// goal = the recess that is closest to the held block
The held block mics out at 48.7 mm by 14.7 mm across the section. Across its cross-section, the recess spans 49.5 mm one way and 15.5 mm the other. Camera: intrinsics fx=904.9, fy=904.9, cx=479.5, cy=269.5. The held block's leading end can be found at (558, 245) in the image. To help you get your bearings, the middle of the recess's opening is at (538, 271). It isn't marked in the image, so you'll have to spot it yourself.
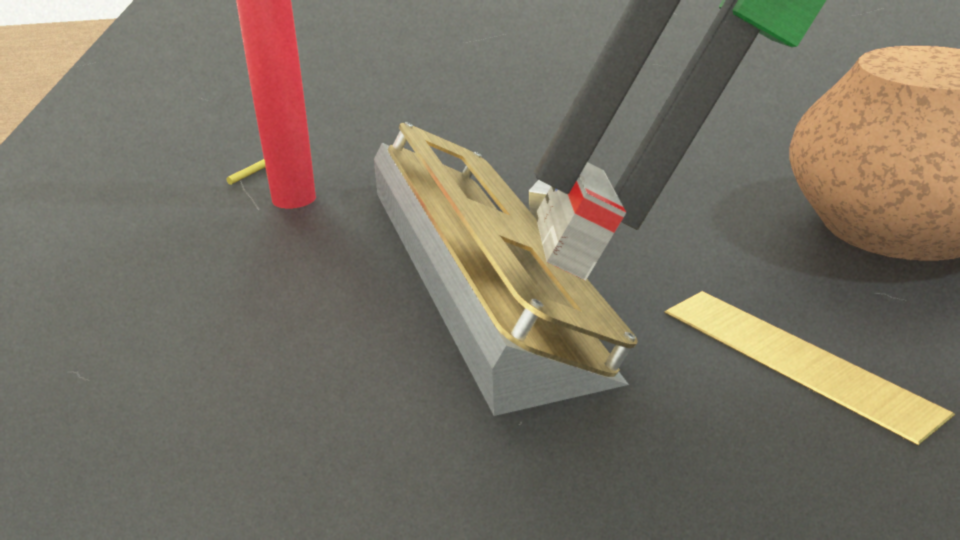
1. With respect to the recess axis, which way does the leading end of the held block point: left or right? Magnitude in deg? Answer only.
0 degrees

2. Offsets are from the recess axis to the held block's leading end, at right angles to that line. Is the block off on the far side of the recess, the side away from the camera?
No

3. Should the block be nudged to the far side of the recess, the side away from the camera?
Yes

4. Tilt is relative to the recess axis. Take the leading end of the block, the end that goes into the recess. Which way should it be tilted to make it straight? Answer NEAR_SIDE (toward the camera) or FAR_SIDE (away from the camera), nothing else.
NEAR_SIDE

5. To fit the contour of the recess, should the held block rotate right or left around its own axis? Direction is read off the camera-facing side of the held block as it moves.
right

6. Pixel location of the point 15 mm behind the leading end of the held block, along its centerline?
(579, 209)

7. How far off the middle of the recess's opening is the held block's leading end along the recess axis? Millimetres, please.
12.5 mm

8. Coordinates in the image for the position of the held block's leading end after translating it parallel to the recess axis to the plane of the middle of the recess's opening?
(541, 274)

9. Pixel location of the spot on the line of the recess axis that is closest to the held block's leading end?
(555, 242)

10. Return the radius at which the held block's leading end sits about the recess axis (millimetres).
2.7 mm
